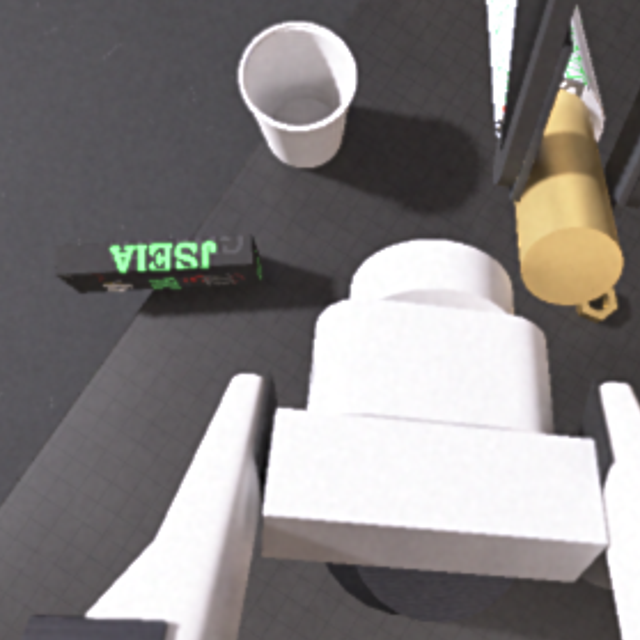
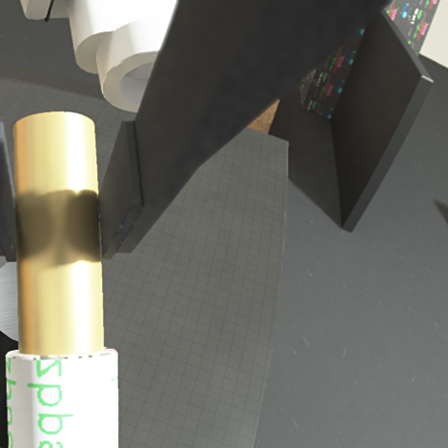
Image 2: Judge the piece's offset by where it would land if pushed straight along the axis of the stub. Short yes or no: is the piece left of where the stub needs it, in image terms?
No
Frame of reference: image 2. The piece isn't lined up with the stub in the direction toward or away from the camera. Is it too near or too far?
Too far
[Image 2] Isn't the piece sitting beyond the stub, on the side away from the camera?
Yes
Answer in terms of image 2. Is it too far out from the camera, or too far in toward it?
Too far out from the camera, 5.7 mm.
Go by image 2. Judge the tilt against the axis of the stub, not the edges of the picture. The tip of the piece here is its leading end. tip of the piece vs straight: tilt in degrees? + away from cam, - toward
-9°
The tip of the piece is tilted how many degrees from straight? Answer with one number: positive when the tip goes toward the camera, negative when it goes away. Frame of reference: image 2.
+9°
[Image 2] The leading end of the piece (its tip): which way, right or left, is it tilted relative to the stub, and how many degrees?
Right, 4°
